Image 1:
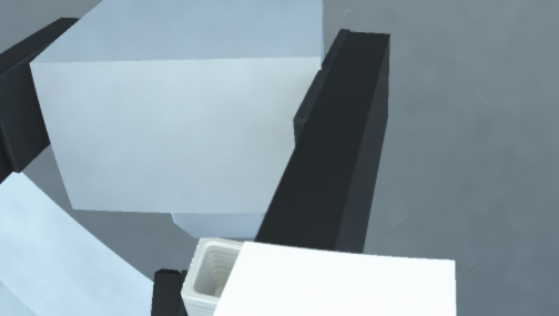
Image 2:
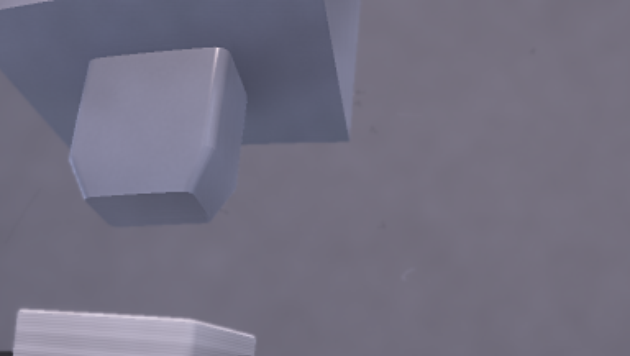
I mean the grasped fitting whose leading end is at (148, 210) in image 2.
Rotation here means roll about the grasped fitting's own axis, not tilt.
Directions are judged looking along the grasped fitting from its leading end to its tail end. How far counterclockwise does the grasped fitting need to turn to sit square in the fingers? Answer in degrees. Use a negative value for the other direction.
12
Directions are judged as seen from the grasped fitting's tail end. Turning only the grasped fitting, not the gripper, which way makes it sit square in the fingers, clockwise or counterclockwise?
clockwise
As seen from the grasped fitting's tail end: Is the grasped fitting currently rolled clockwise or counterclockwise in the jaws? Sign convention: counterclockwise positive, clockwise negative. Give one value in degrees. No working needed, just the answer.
12
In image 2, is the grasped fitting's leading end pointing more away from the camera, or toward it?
toward
